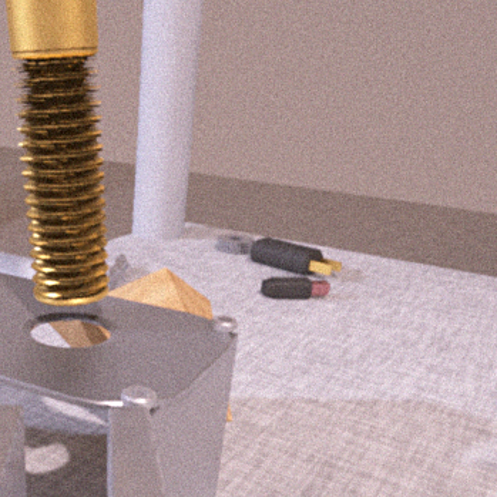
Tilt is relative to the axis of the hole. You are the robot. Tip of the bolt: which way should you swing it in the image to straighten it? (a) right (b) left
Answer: b

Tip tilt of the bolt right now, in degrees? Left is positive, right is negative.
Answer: -5°

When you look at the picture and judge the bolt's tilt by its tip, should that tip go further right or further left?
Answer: The tip should go further left.

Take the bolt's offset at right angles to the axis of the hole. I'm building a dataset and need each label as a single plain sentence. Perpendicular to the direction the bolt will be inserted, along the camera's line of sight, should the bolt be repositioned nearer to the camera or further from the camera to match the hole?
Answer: It should be repositioned nearer to the camera.

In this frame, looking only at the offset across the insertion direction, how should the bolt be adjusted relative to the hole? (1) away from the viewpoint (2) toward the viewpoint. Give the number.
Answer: 2

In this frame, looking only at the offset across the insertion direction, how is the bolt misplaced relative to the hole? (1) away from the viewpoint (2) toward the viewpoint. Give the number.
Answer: 1
